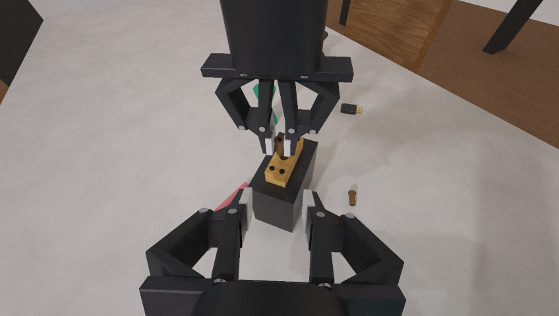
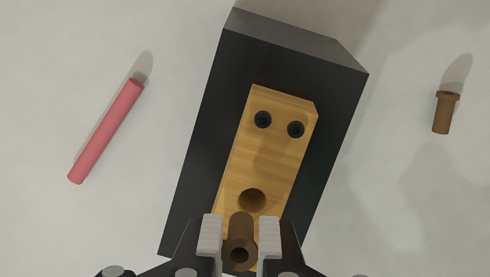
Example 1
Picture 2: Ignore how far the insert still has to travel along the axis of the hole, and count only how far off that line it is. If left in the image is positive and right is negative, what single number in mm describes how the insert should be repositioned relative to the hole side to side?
-3.0 mm
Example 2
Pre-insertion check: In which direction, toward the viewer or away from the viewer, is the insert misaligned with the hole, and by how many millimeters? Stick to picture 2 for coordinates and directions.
Away from the viewer, 2.8 mm
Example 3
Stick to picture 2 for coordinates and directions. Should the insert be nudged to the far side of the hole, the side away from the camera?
No
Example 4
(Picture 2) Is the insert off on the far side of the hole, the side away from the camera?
Yes
